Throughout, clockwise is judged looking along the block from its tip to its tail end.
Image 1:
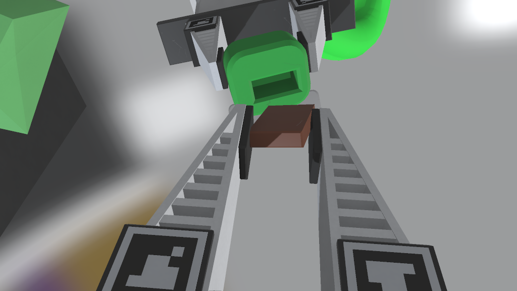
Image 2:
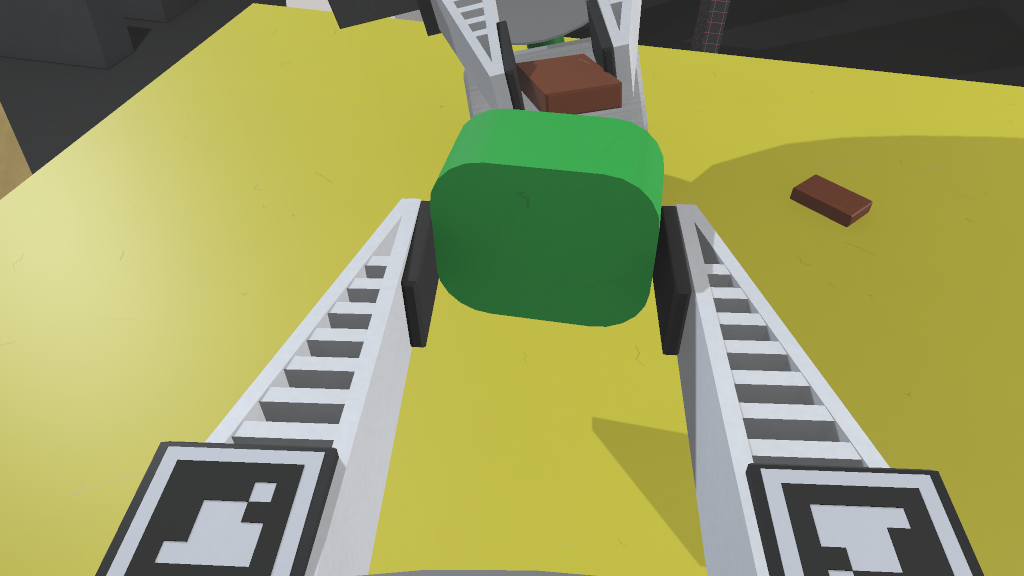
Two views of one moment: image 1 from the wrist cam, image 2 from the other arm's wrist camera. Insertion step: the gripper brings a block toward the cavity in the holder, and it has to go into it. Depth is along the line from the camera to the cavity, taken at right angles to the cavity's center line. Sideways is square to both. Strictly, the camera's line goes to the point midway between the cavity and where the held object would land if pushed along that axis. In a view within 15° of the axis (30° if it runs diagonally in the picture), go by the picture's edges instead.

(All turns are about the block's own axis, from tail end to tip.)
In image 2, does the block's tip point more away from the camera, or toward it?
Toward
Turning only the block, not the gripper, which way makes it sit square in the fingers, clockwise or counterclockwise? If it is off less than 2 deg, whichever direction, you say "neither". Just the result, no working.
Counterclockwise
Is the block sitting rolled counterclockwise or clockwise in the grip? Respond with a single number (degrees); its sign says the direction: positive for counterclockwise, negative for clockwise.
-9
